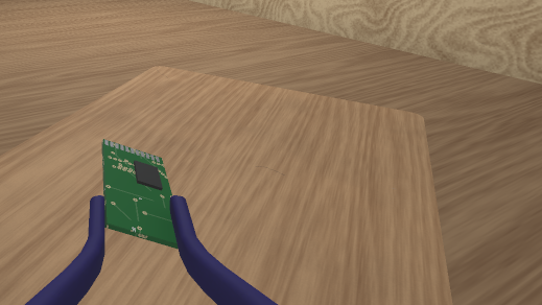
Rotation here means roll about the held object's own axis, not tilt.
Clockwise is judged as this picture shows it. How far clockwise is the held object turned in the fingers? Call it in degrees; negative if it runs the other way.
20.8
